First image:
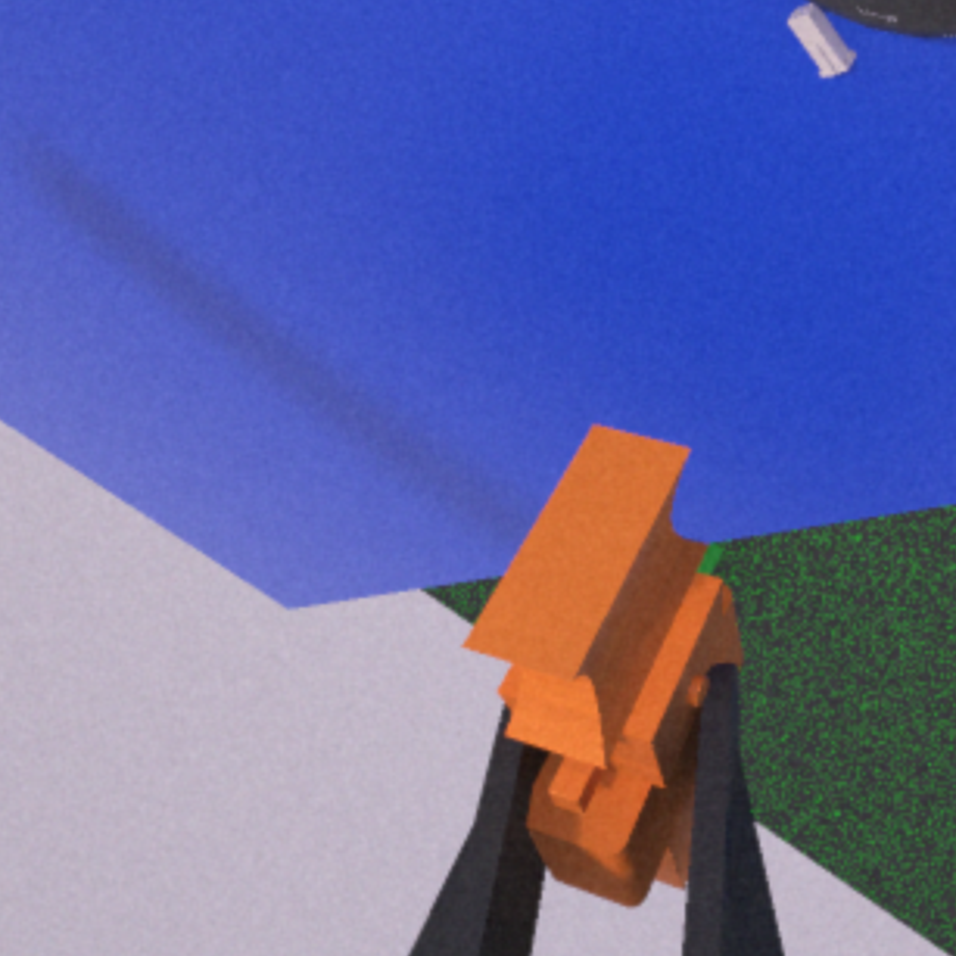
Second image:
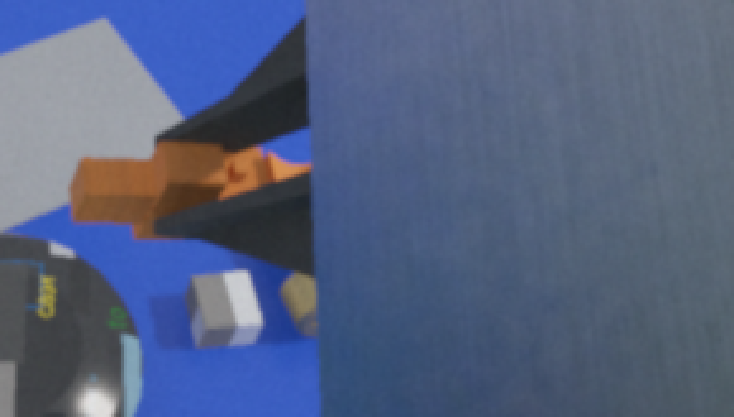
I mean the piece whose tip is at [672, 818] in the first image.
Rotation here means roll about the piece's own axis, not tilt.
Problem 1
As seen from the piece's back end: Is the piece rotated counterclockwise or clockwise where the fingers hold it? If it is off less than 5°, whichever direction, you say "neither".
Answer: Clockwise
